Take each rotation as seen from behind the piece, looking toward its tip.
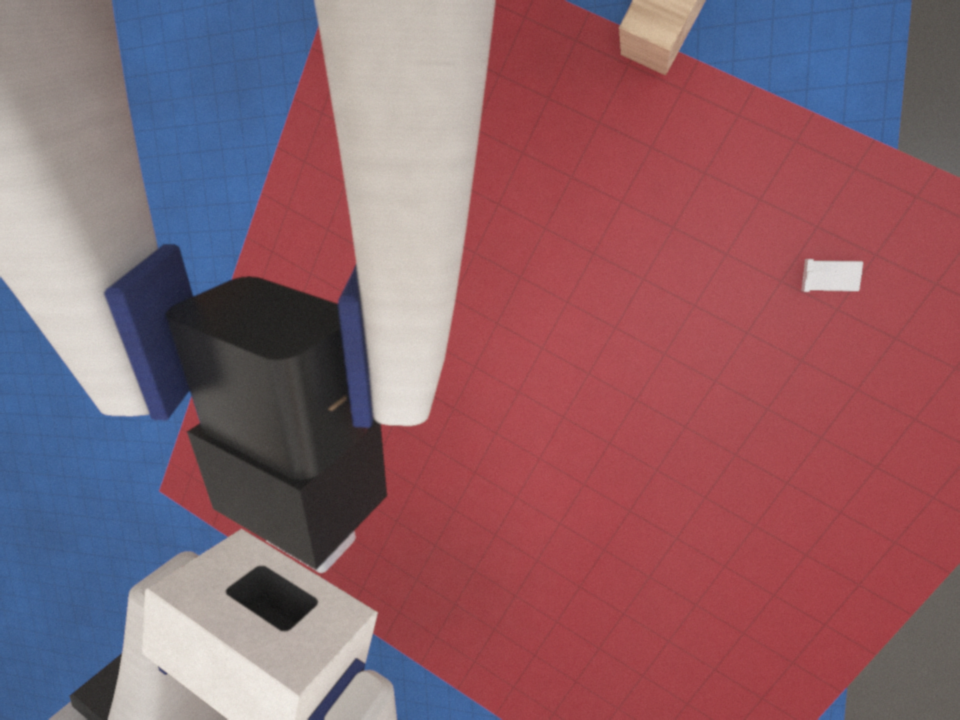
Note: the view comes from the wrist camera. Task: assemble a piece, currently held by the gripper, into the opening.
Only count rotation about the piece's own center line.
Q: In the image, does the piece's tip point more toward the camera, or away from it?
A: Away

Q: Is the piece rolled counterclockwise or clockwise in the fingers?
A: Clockwise
